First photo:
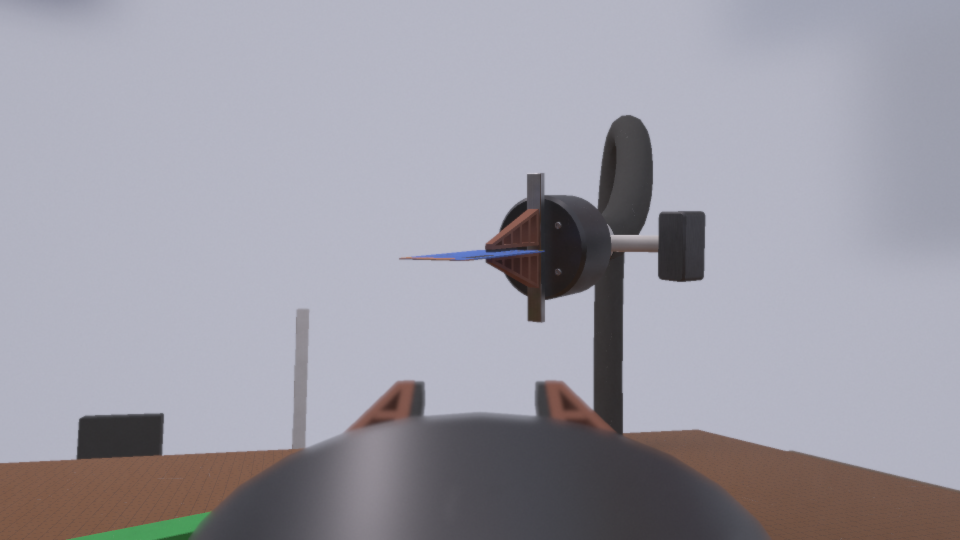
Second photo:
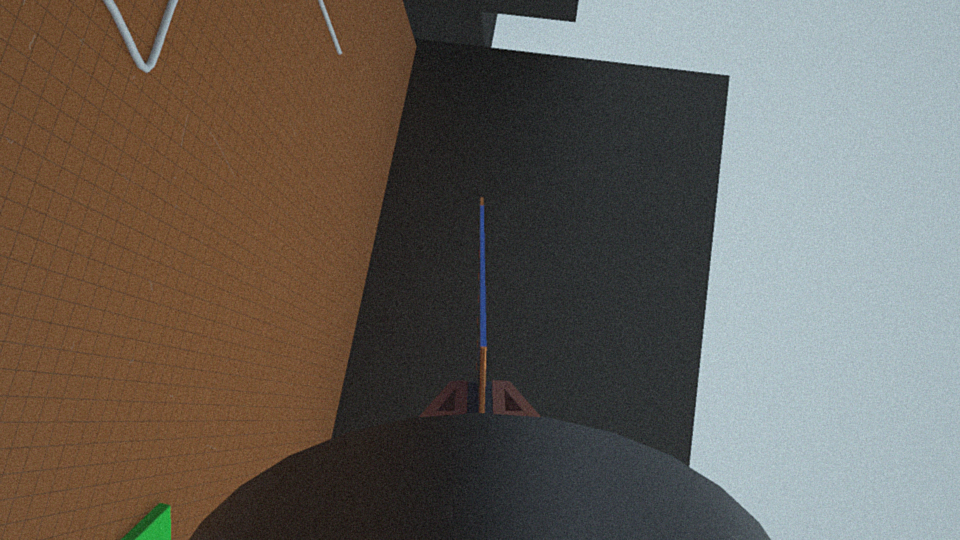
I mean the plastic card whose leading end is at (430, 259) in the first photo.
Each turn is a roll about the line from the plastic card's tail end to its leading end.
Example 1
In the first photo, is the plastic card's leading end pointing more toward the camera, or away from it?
Toward
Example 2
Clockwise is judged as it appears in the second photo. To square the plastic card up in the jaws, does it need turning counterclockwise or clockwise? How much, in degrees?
1° counterclockwise
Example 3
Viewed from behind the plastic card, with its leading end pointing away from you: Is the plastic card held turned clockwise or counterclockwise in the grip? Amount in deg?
1° clockwise
